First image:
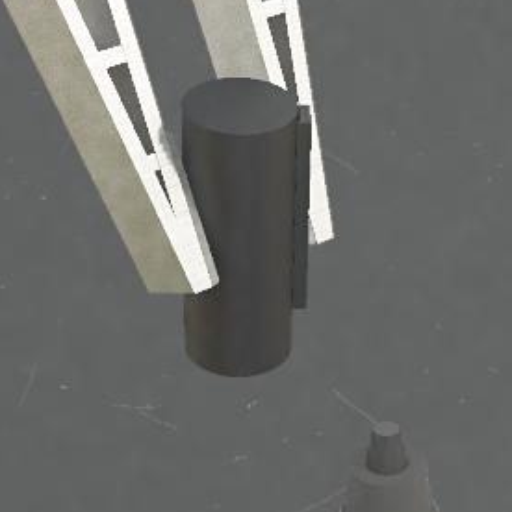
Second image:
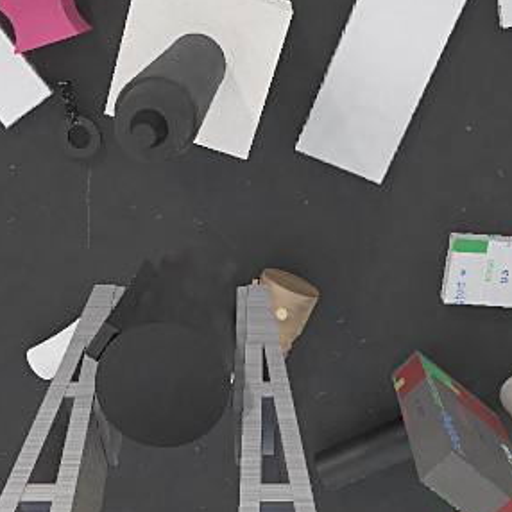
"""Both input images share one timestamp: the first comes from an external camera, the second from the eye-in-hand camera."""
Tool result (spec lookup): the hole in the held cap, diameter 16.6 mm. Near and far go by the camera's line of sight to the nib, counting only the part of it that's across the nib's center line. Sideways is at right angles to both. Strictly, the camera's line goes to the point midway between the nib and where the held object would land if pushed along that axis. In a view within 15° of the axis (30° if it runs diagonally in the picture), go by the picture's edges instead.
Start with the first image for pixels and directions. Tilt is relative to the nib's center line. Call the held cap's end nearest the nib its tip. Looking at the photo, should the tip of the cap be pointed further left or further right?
It should be pointed further right.

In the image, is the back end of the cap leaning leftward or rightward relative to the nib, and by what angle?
Rightward, 4°

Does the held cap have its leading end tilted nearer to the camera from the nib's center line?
No

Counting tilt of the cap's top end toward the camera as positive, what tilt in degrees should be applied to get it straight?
-5°

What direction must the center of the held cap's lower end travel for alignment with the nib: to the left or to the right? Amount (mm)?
Right, 26.0 mm

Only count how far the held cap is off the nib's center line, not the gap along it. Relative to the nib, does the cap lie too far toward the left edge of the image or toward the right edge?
It lies too far toward the left edge.

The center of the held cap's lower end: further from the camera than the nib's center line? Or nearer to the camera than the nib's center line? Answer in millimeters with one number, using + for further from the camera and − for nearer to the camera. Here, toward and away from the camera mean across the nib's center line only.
18.0

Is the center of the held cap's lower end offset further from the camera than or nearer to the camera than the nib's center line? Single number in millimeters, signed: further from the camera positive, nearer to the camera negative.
18.0
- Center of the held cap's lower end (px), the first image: [238, 346]
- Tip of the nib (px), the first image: [386, 428]
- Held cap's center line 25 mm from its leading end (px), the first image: [239, 233]
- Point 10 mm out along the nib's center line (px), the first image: [384, 382]
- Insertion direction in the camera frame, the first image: [-0.04, 0.84, 0.54]
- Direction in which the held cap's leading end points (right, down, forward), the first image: [-0.12, 0.79, 0.60]
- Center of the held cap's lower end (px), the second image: [196, 292]
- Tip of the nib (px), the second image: [143, 135]
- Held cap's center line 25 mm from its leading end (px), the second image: [182, 330]
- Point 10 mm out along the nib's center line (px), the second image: [135, 146]
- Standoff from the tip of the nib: 8.1 mm
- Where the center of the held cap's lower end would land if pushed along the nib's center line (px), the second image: [199, 277]
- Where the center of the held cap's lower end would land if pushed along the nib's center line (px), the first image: [241, 383]
